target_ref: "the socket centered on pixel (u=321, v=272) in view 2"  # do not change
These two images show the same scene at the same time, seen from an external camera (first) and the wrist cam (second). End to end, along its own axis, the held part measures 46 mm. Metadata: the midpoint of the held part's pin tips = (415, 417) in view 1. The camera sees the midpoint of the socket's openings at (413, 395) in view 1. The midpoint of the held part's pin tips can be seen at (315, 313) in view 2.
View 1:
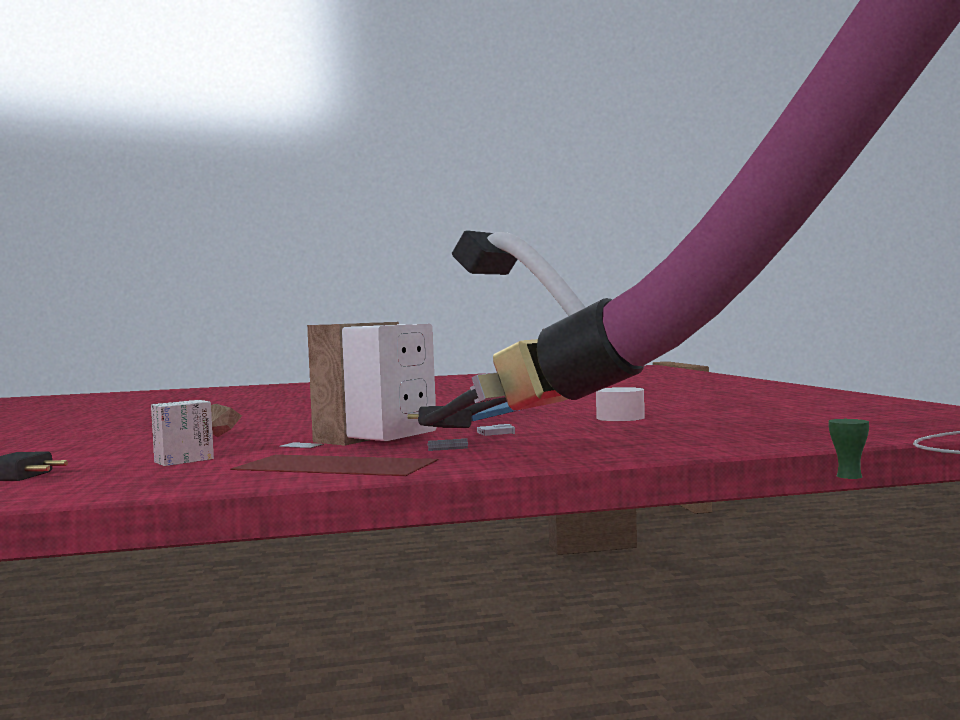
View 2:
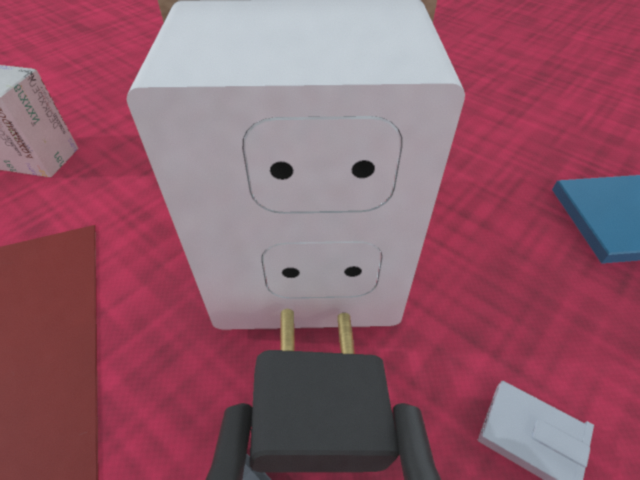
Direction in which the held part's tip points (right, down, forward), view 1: [-0.81, 0.05, 0.58]
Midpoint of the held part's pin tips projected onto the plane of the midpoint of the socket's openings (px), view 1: (412, 417)
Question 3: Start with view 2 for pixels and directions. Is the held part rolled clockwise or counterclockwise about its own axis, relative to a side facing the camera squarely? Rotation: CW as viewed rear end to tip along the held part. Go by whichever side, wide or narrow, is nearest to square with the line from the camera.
Clockwise
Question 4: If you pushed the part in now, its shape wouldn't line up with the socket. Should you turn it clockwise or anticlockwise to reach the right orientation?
Turn it anticlockwise.
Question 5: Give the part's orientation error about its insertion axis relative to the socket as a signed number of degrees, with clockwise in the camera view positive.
11.6°
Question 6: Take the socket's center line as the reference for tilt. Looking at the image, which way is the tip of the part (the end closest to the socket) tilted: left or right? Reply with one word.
left
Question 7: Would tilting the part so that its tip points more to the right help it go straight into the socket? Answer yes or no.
yes
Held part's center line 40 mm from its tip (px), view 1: (452, 417)
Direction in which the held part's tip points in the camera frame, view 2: [-0.06, -0.72, 0.69]
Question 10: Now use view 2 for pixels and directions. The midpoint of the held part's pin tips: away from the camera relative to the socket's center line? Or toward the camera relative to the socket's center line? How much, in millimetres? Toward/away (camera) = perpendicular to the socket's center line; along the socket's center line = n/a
Away, 18.1 mm
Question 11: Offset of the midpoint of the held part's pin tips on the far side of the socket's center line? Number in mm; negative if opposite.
18.1
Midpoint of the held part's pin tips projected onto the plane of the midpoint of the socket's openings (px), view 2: (315, 304)
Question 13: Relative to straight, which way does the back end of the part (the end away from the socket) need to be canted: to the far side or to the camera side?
Far side
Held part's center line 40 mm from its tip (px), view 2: (323, 439)
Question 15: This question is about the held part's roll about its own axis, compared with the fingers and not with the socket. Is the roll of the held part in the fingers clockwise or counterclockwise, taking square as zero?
Clockwise
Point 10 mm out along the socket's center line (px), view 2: (322, 300)
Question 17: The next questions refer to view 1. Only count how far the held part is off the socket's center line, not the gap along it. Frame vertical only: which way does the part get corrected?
Toward the top
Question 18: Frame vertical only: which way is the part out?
Toward the bottom
